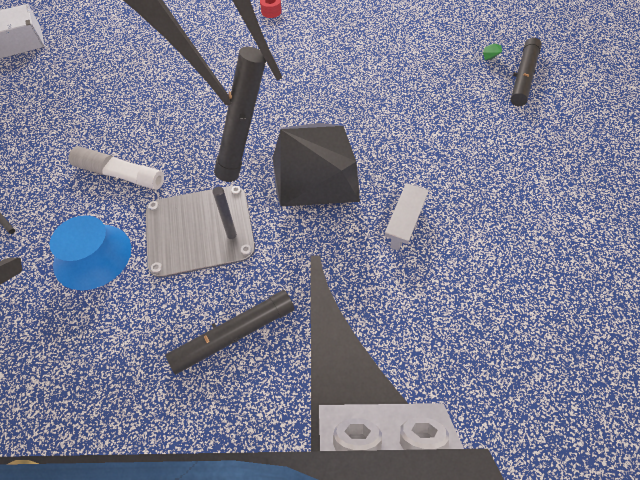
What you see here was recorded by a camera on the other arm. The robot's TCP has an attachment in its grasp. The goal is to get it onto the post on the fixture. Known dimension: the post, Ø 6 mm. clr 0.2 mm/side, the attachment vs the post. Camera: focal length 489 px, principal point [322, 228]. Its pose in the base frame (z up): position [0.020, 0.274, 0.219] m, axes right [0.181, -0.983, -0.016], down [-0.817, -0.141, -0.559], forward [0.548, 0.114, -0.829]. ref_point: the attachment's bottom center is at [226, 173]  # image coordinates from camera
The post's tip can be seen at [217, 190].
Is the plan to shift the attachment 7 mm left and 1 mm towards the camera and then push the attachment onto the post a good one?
Not yet. Tilt the attachment's upper end 20° left, pivoting on its bottom. Then make that move, and slide it straight on.

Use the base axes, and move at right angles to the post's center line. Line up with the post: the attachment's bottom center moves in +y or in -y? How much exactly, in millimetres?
5 mm +y

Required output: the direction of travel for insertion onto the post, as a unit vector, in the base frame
[0.00, 0.00, -1.00]

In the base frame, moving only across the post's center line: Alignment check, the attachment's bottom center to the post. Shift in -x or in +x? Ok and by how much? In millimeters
4 mm -x

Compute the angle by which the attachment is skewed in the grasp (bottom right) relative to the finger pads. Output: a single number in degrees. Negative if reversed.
-38

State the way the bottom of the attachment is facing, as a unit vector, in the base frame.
[-0.19, 0.28, -0.94]

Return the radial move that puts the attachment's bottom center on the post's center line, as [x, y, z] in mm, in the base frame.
[-3.7, 5.4, 0.0]

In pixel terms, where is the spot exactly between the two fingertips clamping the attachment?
[253, 89]

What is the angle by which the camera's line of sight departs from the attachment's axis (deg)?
48

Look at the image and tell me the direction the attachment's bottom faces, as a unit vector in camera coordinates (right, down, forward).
[-0.30, 0.64, 0.70]

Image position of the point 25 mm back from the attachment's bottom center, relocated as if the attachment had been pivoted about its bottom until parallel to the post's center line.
[216, 138]

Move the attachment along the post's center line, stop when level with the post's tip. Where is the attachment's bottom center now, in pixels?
[230, 186]
